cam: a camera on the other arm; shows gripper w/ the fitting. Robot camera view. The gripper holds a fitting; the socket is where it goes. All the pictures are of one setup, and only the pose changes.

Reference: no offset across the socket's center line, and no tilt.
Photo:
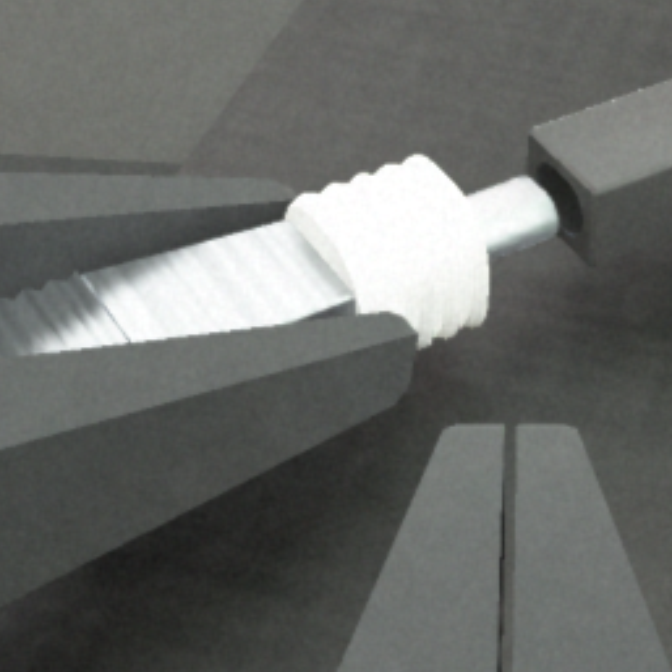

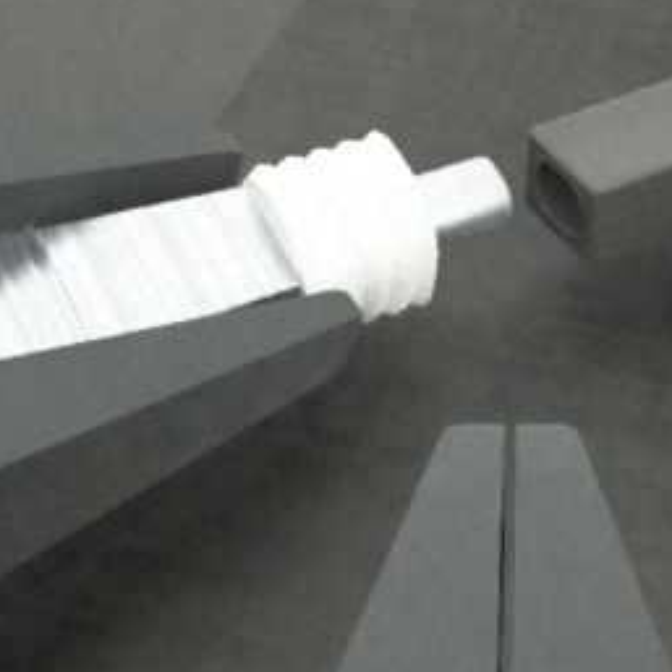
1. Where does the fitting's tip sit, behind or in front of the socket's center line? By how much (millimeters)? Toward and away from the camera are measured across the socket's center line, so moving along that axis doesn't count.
3 mm behind
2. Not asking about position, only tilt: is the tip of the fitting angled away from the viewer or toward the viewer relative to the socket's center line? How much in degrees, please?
1.9° toward
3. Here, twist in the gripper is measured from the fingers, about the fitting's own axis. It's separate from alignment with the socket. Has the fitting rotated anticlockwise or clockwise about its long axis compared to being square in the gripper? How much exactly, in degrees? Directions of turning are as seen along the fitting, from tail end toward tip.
0.0°
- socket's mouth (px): (558, 199)
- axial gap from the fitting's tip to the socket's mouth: 4 mm

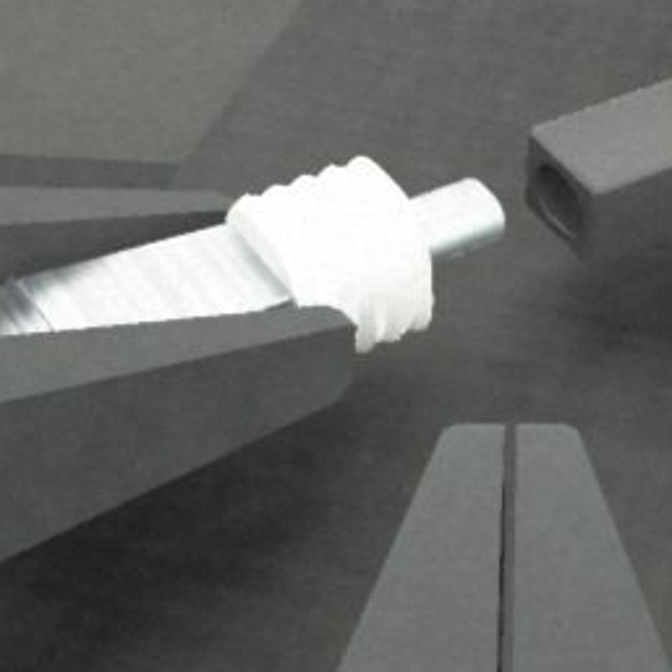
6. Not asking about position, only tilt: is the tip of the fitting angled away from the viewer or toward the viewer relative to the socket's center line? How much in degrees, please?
0.0°
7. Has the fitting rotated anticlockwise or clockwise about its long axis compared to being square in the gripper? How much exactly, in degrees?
3.9° clockwise
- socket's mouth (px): (558, 199)
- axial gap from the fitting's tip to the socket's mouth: 7 mm

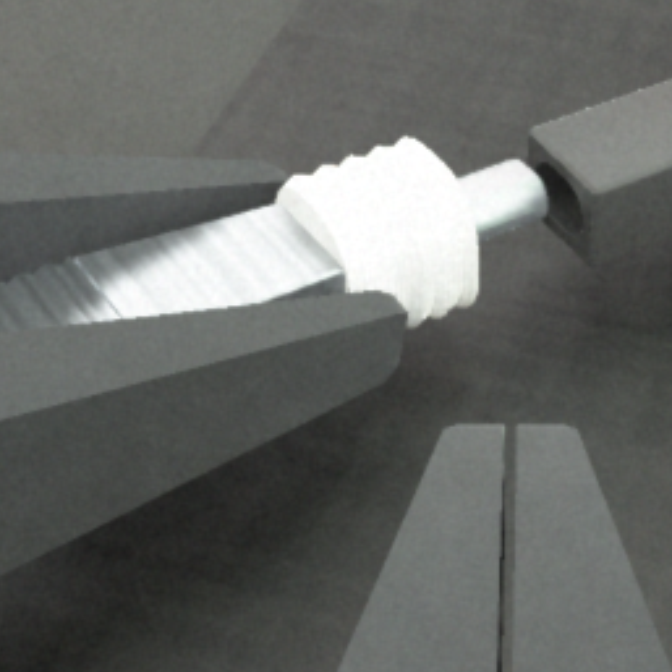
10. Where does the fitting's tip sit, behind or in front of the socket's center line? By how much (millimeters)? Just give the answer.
2 mm behind
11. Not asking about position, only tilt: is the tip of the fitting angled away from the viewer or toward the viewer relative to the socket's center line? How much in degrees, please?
0.0°
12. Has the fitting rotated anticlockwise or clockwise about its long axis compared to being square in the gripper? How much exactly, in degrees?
4.5° anticlockwise
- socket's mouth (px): (558, 199)
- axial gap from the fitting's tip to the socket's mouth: 2 mm

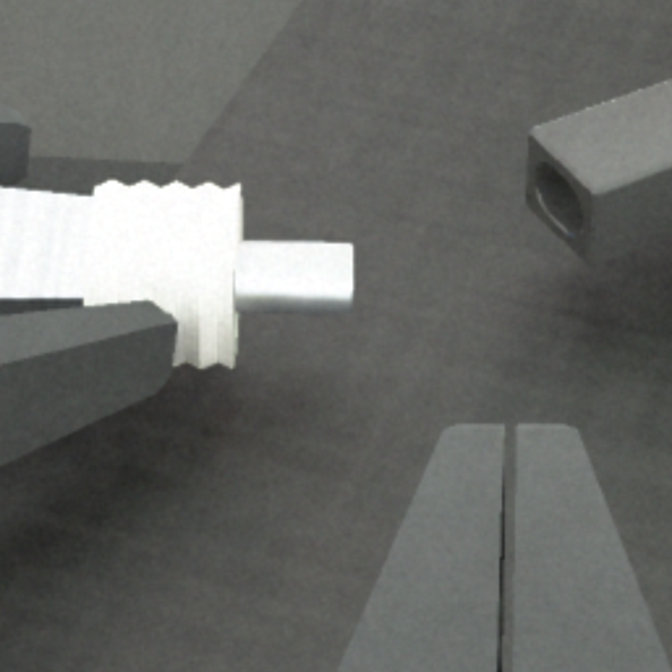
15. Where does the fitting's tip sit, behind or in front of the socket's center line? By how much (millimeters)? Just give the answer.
2 mm behind
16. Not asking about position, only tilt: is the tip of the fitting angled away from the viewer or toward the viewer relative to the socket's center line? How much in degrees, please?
20.5° toward
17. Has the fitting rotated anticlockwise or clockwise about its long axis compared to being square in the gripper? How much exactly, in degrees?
8.5° clockwise
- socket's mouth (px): (558, 199)
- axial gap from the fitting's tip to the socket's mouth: 21 mm

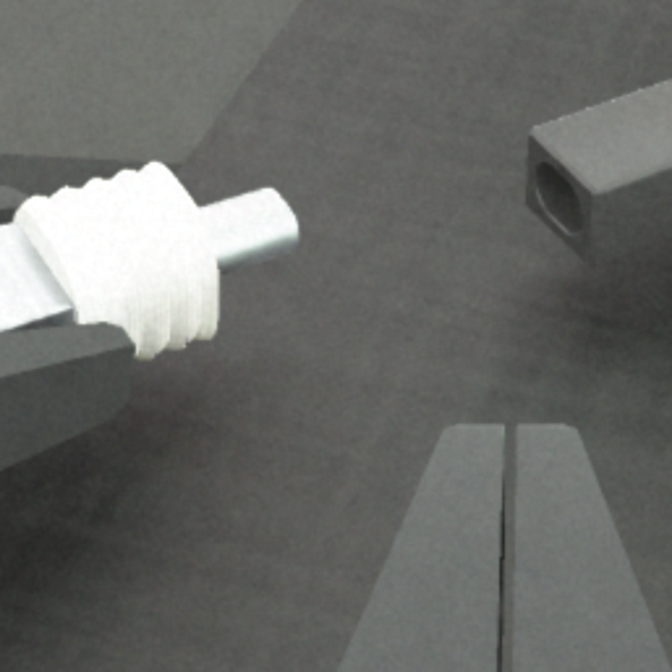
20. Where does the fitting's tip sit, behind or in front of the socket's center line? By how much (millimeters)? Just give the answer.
6 mm behind
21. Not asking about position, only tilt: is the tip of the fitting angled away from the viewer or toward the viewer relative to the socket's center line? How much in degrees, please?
2.5° away
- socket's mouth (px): (558, 199)
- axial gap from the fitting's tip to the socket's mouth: 24 mm
